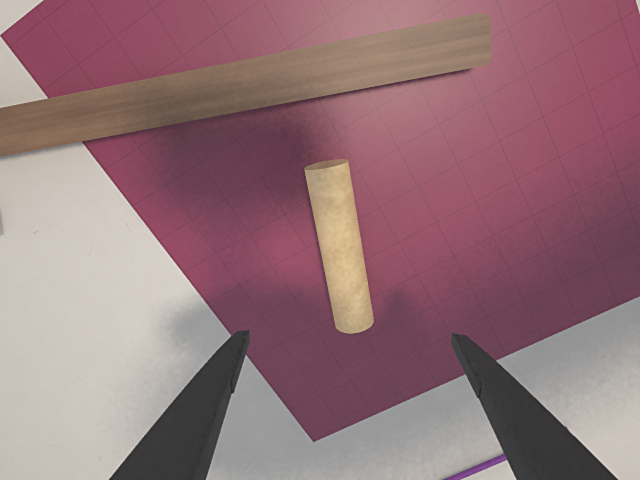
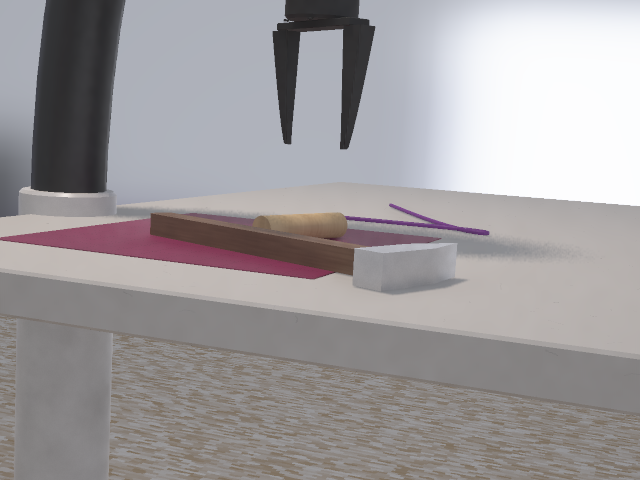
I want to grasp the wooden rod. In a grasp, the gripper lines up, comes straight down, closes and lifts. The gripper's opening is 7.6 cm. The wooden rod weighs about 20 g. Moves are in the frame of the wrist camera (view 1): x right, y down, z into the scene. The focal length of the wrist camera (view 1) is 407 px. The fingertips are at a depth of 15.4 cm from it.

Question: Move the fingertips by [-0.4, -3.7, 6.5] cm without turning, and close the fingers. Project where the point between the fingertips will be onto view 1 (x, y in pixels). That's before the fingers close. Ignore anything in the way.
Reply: [334, 239]

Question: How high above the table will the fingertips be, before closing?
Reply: 0.3 cm

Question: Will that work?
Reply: Yes.
